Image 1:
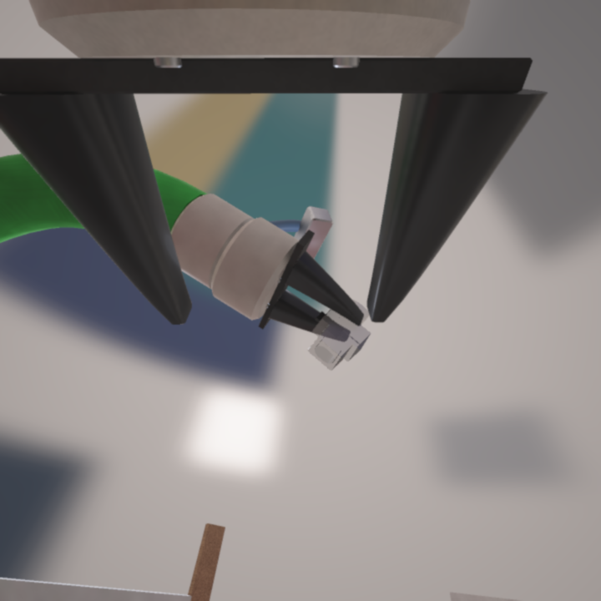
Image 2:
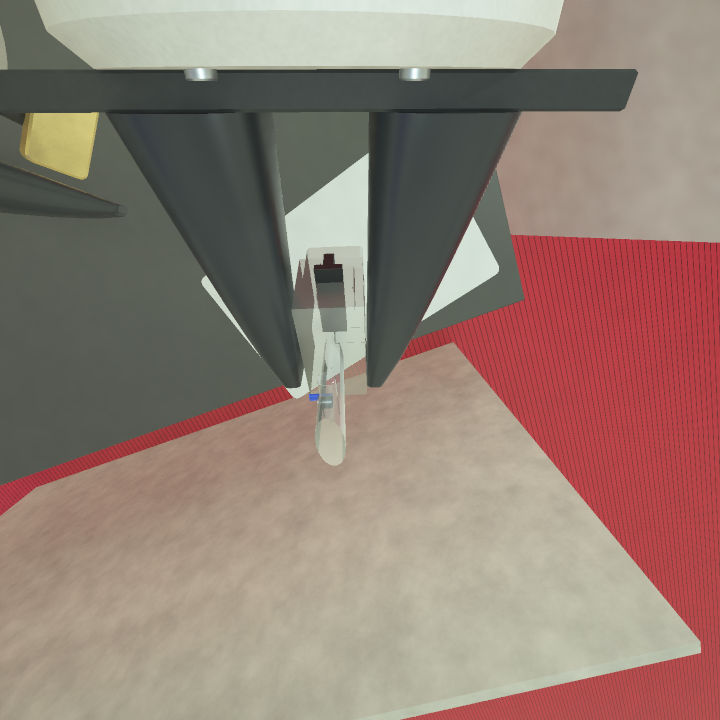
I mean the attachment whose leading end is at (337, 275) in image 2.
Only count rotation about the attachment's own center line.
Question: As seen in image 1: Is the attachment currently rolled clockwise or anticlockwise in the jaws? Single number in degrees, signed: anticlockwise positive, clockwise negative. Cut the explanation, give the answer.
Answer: -1.9
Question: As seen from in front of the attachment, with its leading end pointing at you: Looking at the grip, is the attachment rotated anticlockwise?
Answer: No
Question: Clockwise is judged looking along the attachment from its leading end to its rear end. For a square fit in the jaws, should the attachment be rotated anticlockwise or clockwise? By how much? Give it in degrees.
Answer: Anticlockwise, 1.9 degrees
